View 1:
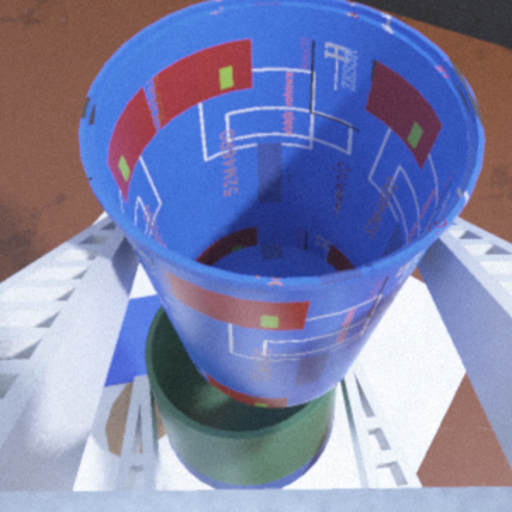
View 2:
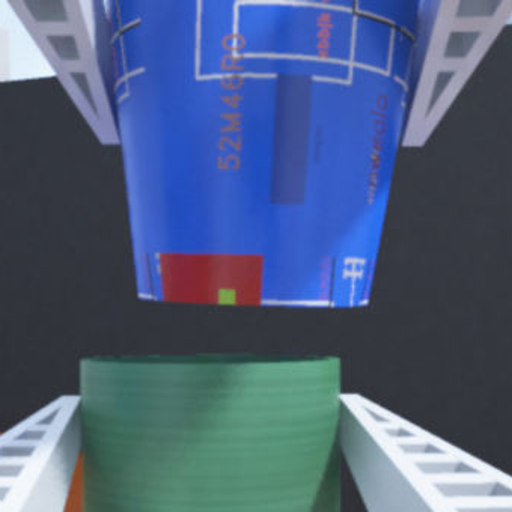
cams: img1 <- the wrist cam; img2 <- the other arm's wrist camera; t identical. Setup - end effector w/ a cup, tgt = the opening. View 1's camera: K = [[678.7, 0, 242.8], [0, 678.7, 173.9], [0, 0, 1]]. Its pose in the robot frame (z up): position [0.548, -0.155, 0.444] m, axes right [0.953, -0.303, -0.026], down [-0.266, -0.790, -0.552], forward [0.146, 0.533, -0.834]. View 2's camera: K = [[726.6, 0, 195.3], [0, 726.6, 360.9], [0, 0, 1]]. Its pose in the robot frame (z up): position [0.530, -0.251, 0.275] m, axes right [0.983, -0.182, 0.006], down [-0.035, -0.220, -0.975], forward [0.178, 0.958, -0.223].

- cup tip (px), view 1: (272, 318)
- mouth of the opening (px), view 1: (241, 342)
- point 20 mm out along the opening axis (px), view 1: (237, 307)
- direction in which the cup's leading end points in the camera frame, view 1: [0.02, 0.64, 0.77]
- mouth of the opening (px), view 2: (209, 358)
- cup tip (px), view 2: (251, 300)
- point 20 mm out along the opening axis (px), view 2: (209, 275)
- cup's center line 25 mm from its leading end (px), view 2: (255, 193)
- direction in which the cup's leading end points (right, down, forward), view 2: [-0.03, 0.99, 0.12]
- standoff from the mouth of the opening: 14 mm
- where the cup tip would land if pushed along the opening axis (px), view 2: (251, 358)
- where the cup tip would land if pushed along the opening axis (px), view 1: (273, 342)

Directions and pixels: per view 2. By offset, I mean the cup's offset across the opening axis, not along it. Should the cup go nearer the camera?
No

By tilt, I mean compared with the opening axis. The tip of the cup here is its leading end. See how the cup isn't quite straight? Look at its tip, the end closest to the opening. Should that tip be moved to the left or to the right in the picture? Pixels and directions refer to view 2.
Right

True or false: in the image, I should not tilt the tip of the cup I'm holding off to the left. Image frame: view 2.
True

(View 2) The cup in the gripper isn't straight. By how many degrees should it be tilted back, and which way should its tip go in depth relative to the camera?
5°, tip toward the camera

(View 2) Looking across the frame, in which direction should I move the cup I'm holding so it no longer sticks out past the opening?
To the left.

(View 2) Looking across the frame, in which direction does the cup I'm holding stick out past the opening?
To the right.
